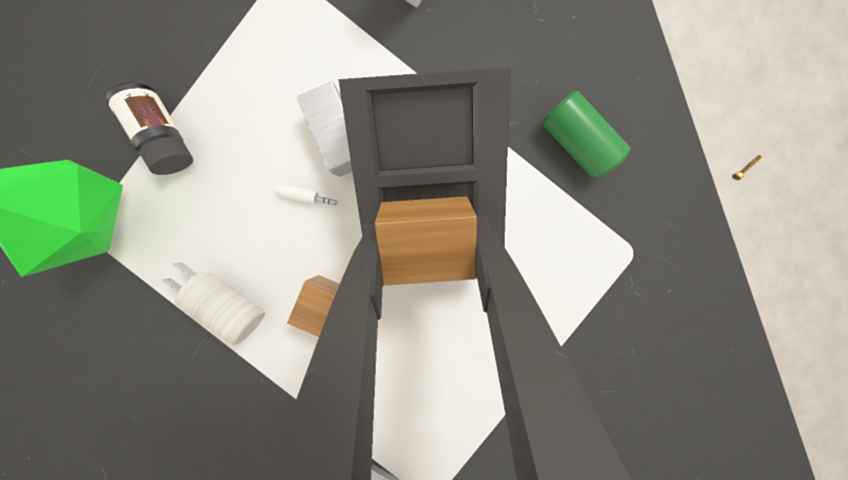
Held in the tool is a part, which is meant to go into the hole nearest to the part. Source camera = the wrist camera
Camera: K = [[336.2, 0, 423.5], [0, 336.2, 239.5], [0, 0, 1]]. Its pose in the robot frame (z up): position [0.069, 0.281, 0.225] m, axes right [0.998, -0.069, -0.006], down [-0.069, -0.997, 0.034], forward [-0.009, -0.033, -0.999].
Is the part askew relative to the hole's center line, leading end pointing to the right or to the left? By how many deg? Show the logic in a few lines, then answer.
Leading end at [426, 227]
20 mm back along its center line: [427, 245]
If it were straight, that would be at [427, 245]
The difference has a component of 0.1 px to the left
At about 2.41 px/mm, that's 0.1 / 2.41 = 0.0 mm
Its rear end leans asin(0.0 / 20) = 0° that way
Final answer: 0°
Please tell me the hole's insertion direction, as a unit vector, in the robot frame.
[0.00, 0.37, -0.93]
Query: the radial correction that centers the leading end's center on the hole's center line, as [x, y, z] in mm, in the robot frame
[2.2, -0.1, 0.0]
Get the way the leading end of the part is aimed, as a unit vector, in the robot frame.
[0.00, 0.37, -0.93]
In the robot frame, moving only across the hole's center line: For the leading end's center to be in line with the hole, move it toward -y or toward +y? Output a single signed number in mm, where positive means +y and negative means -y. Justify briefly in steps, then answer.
Move to the right ≈ 2.2 mm, along [1.00, 0.02, 0.01]
Move further from the camera ≈ 0.1 mm, along [0.02, -0.93, -0.37]
y: 2.2 × 0.02 + 0.1 × -0.93 = 0.0 mm
Final answer: 0.0
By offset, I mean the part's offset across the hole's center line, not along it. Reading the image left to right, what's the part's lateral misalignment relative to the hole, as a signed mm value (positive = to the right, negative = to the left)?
-2.2 mm
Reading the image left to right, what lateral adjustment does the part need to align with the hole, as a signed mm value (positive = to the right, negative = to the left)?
+2.2 mm
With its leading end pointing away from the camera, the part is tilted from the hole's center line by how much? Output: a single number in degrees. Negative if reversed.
0
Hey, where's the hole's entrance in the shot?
[430, 220]
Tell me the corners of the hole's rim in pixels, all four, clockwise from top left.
[382, 191], [474, 184], [474, 247], [389, 253]
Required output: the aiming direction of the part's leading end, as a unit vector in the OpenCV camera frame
[-0.02, -0.40, 0.92]
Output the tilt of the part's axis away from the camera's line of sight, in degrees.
22°
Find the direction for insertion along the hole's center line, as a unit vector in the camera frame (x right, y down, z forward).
[-0.02, -0.40, 0.92]
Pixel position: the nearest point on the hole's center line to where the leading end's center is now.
[430, 227]
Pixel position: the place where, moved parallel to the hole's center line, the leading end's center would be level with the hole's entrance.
[425, 220]
